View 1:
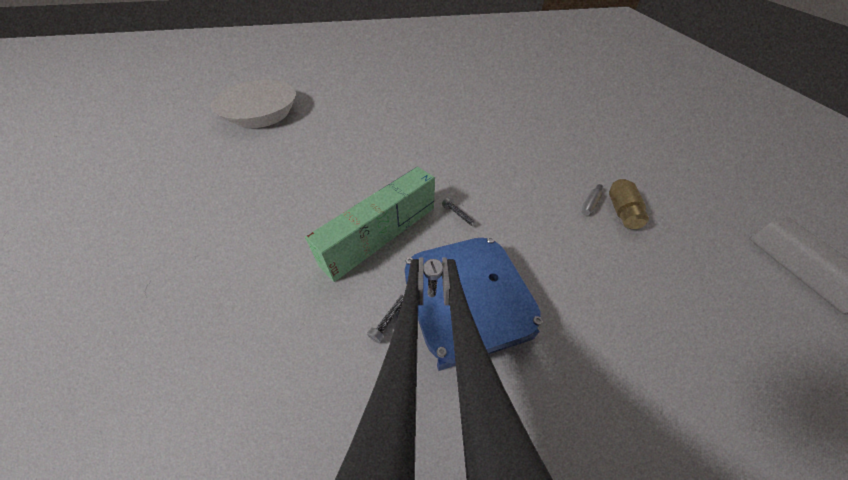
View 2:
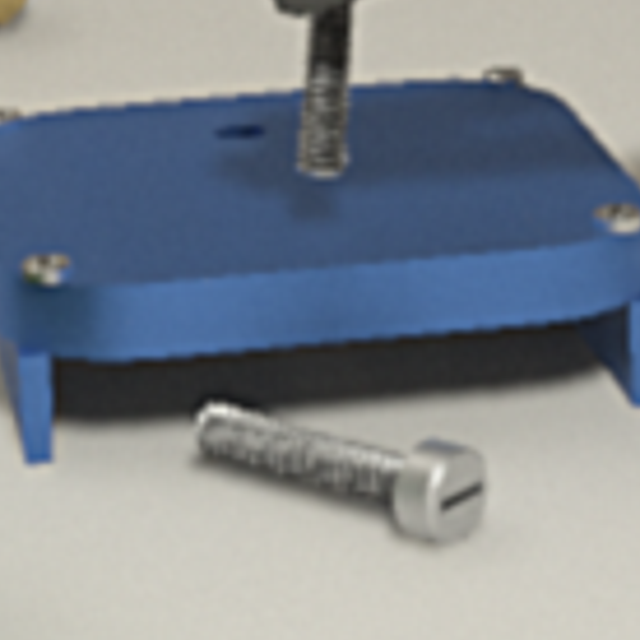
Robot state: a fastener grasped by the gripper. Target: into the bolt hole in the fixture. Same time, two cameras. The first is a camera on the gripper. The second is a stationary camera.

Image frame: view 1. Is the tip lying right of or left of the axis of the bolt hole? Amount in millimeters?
32.9 mm left
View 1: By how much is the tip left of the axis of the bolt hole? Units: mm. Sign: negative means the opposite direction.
+32.9
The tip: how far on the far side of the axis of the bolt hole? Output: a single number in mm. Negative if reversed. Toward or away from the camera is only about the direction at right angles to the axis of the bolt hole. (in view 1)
-24.3
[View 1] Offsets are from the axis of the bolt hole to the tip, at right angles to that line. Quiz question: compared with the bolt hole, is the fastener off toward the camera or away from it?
Toward it
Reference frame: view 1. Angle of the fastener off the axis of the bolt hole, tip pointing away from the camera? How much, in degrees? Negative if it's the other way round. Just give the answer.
+6
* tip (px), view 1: [431, 293]
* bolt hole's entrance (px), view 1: [493, 277]
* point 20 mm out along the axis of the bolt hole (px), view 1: [500, 258]
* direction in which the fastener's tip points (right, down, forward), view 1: [0.00, 0.54, 0.84]
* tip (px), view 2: [320, 170]
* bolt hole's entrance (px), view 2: [239, 132]
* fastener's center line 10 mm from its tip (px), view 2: [326, 77]
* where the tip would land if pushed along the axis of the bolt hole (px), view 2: [323, 236]
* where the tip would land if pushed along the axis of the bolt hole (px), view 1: [431, 299]
